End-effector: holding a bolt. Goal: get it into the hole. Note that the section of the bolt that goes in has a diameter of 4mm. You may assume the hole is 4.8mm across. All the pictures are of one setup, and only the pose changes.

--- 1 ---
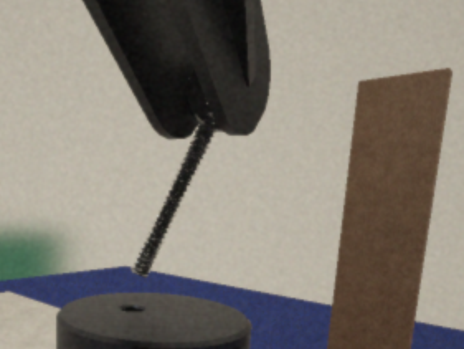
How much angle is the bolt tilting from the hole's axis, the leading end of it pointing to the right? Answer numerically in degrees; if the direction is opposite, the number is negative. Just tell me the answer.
-22.4

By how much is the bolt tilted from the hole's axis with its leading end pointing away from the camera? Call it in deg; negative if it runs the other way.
1.1

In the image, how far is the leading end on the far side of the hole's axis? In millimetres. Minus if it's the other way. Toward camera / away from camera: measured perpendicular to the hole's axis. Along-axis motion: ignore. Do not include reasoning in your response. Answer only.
5.8
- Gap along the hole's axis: 6.0 mm

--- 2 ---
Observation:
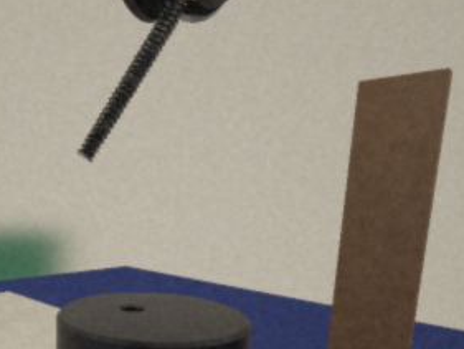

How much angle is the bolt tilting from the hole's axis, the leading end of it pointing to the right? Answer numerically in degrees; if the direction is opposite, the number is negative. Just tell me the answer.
-30.6

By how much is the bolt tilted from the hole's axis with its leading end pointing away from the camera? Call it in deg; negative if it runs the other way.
-1.9

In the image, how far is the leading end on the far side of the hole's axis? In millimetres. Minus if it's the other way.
5.1
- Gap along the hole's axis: 29.0 mm

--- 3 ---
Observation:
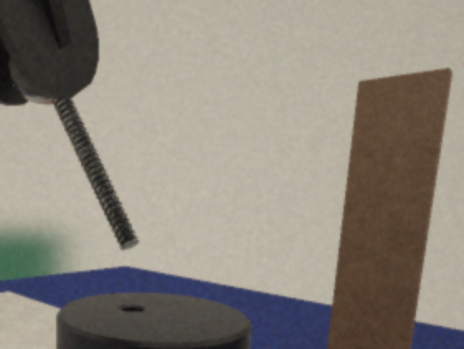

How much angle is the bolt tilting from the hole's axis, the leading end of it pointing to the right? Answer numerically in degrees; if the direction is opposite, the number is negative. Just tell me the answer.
26.8

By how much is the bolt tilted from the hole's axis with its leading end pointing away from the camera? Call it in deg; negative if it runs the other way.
-19.2

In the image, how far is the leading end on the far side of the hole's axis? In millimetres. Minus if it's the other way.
-5.0
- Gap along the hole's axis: 12.9 mm

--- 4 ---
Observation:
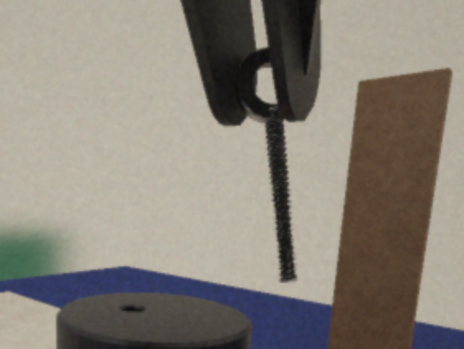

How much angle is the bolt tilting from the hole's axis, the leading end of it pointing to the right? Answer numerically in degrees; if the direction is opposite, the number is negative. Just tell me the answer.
9.4

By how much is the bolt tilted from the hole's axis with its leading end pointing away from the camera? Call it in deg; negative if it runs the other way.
-5.3

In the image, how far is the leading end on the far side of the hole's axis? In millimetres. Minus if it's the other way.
8.8
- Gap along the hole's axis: 6.1 mm

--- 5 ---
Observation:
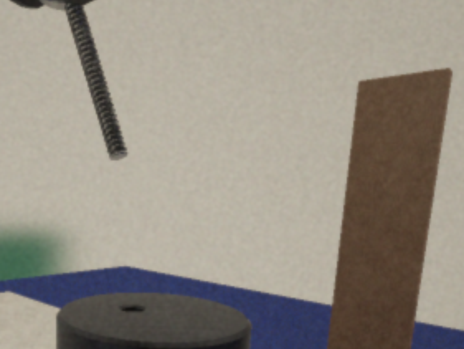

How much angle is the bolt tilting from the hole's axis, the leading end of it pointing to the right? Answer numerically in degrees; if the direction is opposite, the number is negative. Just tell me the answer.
18.5

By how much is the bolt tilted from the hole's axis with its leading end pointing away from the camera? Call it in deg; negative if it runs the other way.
-12.8

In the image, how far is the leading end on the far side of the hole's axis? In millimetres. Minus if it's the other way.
4.4
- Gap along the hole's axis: 29.4 mm

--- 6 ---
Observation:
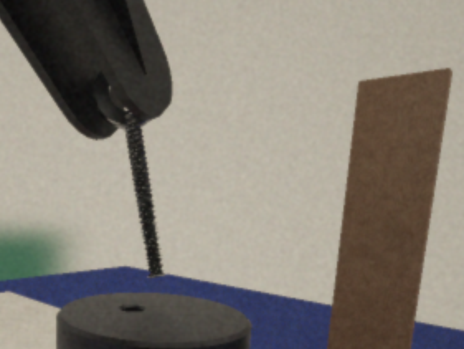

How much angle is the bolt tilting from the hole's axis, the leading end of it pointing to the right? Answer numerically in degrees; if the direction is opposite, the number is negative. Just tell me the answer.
11.6

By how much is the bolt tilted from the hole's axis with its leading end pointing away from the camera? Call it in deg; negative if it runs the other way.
-8.6

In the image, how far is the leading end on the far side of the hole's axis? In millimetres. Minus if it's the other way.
7.6
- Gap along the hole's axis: 5.2 mm

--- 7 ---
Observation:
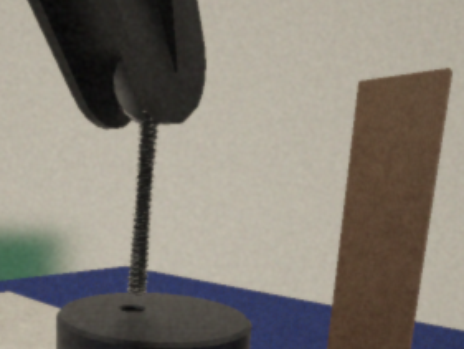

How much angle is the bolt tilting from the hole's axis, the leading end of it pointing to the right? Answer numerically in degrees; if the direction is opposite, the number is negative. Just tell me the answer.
-1.8

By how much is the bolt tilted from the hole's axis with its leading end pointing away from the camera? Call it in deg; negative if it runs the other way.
1.3

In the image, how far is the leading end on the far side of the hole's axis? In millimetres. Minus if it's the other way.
1.2
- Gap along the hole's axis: 2.9 mm

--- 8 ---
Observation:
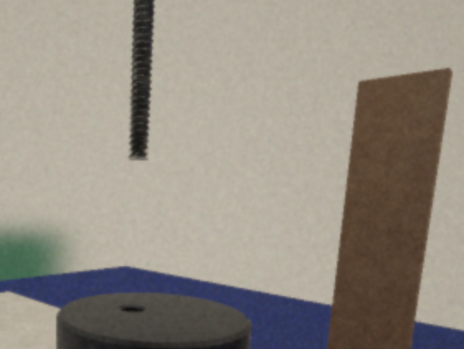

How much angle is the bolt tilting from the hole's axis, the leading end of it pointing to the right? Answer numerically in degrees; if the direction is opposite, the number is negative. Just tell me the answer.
0.0

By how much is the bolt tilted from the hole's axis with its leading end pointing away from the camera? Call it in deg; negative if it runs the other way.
0.0

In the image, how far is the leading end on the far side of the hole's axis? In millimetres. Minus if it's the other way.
0.0
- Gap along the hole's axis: 28.6 mm
